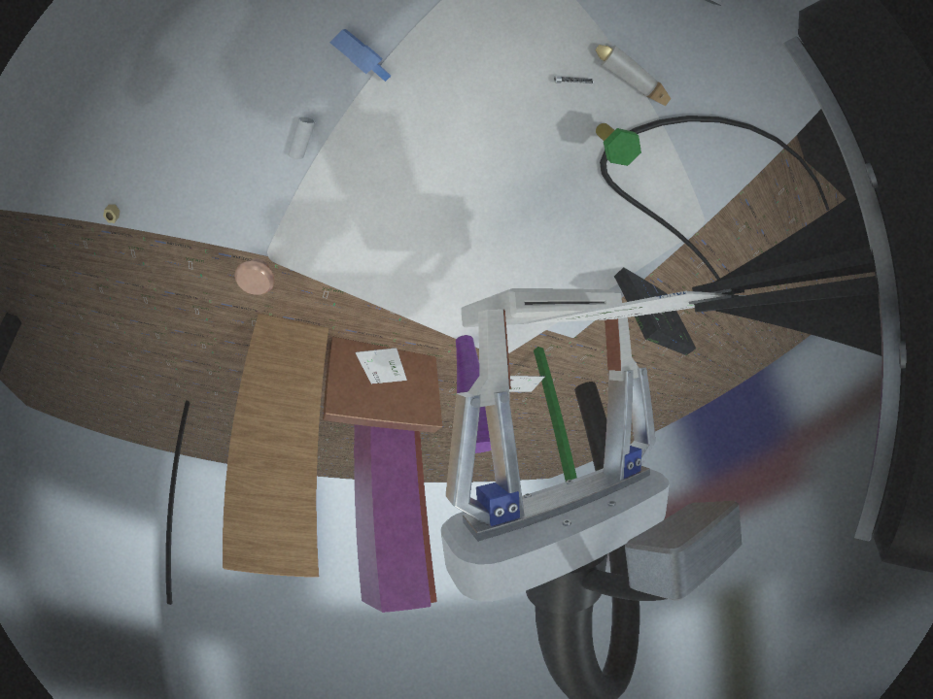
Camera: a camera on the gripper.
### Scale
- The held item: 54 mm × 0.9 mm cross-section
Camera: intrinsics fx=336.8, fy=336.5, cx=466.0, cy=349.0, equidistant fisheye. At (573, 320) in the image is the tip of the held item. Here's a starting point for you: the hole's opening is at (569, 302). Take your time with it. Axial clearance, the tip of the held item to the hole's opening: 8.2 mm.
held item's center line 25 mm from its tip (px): (606, 314)
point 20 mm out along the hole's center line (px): (594, 297)
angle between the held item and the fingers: 0.0°
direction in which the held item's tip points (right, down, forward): [-0.32, 0.02, 0.95]
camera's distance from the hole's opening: 18.1 cm
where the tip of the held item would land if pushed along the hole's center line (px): (563, 321)

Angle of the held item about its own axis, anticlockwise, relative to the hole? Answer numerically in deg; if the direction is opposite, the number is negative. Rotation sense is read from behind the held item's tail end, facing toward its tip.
0.0

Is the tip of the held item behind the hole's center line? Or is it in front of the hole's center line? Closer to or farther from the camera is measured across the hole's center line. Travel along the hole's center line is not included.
in front

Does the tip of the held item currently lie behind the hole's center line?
no

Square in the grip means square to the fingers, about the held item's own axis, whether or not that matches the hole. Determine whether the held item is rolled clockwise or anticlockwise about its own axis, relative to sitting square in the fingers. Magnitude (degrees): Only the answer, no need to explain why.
0.5° clockwise

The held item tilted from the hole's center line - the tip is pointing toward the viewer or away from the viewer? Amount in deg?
1.4° away
